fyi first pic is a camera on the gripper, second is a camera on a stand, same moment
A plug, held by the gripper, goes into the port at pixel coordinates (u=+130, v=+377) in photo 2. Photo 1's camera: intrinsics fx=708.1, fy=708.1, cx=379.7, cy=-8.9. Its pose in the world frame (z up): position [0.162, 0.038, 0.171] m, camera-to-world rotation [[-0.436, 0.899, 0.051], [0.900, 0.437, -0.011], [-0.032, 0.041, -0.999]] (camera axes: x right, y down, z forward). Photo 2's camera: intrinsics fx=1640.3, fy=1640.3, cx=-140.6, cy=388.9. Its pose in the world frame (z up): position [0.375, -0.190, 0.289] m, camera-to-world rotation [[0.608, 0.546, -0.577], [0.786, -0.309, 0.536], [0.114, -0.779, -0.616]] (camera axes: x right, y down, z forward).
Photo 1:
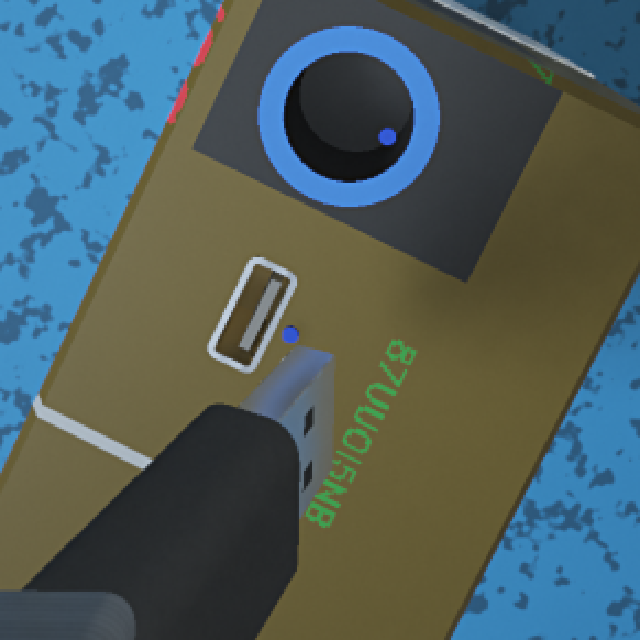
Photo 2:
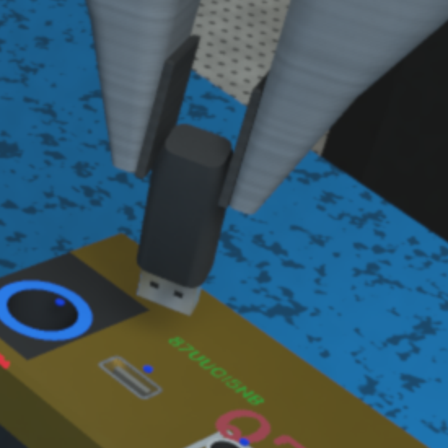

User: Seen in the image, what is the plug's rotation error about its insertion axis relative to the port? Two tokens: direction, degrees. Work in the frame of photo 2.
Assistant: anticlockwise 24
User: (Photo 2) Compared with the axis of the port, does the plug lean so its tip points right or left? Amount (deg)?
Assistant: right, 3°
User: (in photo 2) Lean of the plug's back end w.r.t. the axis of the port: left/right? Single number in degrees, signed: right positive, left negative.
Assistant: -3
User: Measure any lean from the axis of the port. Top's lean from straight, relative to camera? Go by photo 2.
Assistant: 20° toward the camera.
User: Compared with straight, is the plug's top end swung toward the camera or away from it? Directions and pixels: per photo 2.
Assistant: The top end is swung toward the camera.
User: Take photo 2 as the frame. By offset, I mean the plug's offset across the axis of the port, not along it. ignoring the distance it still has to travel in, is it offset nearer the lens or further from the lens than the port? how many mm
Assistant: further from the lens, 9 mm
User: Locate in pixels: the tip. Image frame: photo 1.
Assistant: (314,405)
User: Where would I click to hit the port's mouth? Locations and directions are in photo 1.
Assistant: (252,314)
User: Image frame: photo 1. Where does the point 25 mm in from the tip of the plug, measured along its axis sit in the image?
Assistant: (146,621)
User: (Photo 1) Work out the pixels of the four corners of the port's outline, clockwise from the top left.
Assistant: (255,261), (292,279), (248,367), (212,350)
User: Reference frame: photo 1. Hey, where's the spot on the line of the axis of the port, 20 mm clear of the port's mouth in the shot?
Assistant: (207,419)
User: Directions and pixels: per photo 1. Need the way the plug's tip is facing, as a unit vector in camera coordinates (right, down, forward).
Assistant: [0.38, -0.05, 0.92]
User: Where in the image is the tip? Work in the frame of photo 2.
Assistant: (167,298)
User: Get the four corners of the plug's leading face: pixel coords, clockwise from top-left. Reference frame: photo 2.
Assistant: (144,280), (198,301), (190,316), (136,295)
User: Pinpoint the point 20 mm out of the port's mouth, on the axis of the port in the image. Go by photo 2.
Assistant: (151,300)
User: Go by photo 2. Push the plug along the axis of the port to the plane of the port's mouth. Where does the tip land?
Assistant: (150,356)
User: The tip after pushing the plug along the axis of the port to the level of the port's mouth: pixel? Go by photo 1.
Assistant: (330,327)
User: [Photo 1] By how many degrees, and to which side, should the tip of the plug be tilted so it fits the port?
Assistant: 19° to the left
